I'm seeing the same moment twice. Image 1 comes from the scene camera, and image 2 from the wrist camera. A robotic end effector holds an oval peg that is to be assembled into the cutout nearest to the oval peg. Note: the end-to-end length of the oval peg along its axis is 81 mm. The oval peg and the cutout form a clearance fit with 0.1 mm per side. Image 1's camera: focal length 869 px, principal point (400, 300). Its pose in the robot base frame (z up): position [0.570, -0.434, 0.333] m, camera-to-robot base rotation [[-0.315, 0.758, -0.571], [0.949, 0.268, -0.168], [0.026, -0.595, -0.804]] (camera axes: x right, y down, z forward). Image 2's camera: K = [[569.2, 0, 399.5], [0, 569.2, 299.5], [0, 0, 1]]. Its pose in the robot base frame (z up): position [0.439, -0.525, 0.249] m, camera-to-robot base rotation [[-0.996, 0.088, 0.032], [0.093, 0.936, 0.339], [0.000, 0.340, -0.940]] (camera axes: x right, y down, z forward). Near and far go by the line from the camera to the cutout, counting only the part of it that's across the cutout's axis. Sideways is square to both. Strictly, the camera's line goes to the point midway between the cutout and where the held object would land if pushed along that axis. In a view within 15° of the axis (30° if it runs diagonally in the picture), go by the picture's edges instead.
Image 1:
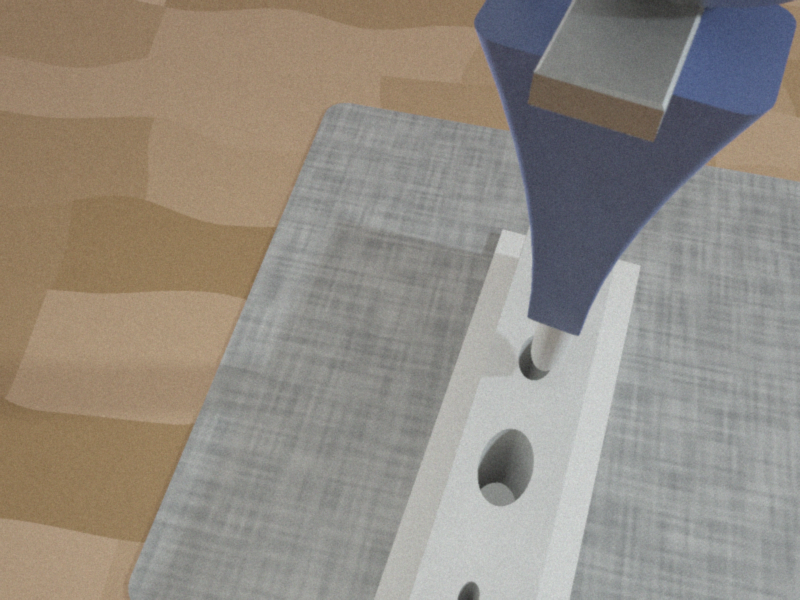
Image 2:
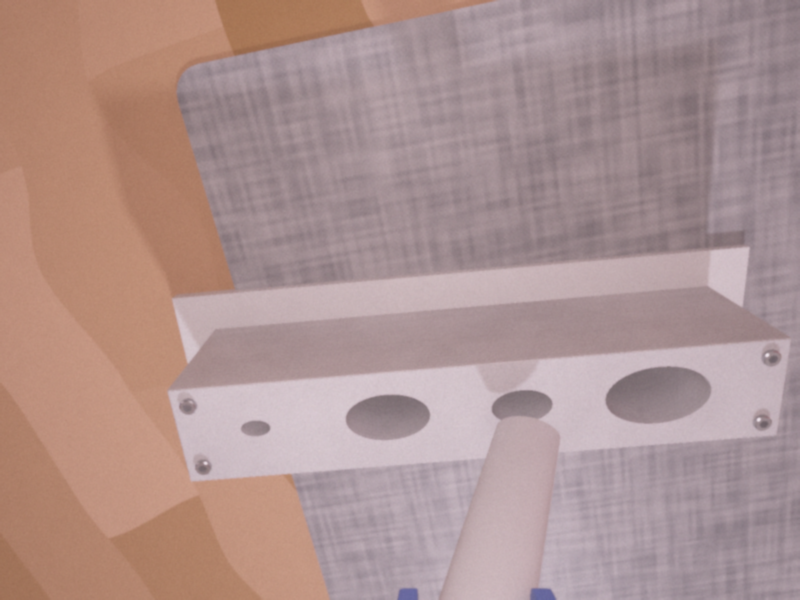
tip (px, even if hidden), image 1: (550, 344)
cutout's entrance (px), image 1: (536, 356)
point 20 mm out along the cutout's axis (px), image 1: (547, 320)
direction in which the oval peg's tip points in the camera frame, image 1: [0.08, 0.31, 0.95]
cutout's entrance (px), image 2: (522, 406)
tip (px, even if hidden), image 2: (528, 431)
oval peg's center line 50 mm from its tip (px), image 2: (496, 562)
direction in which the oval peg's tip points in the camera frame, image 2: [0.33, -0.35, 0.87]
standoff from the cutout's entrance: 9 mm
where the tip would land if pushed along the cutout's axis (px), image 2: (522, 415)
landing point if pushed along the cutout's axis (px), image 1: (546, 359)

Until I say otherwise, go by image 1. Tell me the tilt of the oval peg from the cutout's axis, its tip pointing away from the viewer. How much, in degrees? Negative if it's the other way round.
+19

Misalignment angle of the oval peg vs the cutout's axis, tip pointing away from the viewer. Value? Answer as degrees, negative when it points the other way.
+19

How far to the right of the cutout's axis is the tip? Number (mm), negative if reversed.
+3

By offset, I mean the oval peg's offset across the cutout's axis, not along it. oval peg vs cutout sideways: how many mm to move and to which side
3 mm, left

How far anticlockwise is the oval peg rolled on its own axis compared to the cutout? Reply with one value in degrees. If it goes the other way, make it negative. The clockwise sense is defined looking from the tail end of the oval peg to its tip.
-5

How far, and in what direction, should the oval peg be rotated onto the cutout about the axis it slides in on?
5 degrees counterclockwise

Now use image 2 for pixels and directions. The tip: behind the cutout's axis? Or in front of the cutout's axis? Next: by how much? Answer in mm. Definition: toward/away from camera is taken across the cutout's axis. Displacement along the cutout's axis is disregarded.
behind, 3 mm

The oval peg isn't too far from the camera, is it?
Yes, it is.
